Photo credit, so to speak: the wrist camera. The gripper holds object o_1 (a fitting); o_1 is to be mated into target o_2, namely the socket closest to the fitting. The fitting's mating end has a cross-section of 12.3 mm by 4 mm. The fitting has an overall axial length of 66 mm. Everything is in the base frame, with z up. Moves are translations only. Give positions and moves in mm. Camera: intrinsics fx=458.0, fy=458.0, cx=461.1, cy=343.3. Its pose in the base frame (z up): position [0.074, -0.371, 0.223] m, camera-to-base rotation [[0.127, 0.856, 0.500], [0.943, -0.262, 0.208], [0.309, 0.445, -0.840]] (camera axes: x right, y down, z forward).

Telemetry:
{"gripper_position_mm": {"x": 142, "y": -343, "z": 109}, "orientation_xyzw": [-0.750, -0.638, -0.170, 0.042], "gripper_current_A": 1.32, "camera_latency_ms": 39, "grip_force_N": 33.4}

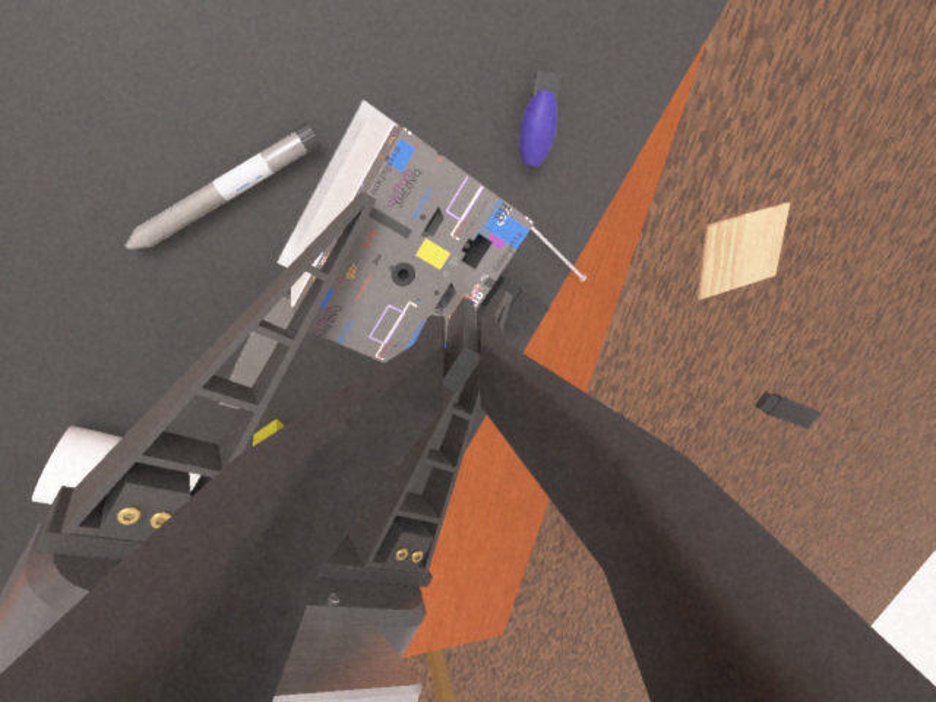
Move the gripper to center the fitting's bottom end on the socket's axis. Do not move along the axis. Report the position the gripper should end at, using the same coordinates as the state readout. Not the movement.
{"x": 138, "y": -348, "z": 109}

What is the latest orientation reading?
[-0.750, -0.638, -0.170, 0.042]
